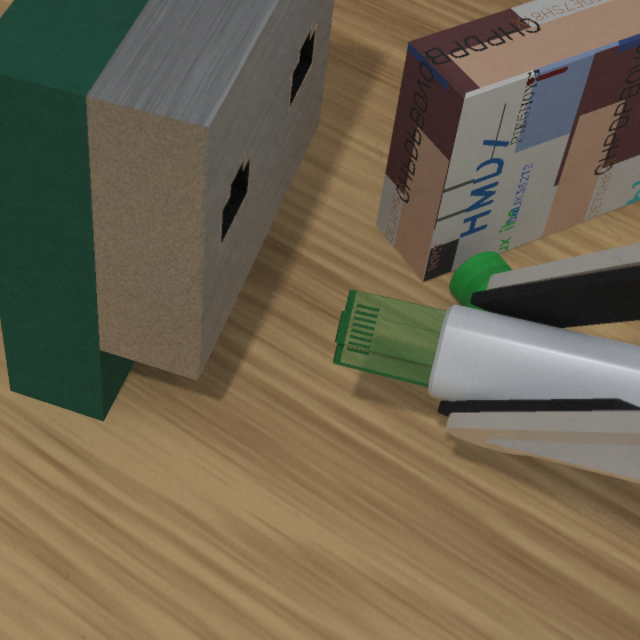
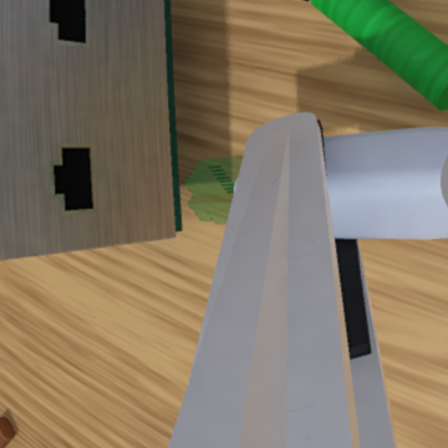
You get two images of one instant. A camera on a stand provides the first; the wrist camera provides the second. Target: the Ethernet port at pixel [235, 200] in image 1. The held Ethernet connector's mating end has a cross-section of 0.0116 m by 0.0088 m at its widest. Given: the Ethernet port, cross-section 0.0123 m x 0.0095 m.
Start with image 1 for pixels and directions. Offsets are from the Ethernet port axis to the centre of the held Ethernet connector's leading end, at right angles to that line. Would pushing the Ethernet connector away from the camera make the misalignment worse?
Yes
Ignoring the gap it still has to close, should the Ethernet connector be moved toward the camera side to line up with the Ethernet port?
Yes
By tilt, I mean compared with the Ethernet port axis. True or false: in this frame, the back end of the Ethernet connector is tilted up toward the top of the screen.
True
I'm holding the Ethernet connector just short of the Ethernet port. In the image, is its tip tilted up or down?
Down
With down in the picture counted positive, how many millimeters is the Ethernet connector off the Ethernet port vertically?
13.9 mm
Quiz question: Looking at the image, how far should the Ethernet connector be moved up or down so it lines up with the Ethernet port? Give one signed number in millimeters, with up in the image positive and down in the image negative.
+13.9 mm
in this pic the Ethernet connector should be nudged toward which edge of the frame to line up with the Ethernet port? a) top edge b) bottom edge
a
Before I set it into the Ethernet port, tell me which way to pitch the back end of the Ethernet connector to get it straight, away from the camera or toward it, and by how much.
Away from the camera by 4.3°
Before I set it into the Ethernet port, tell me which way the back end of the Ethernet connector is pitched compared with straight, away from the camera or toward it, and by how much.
Toward the camera by 4.3°
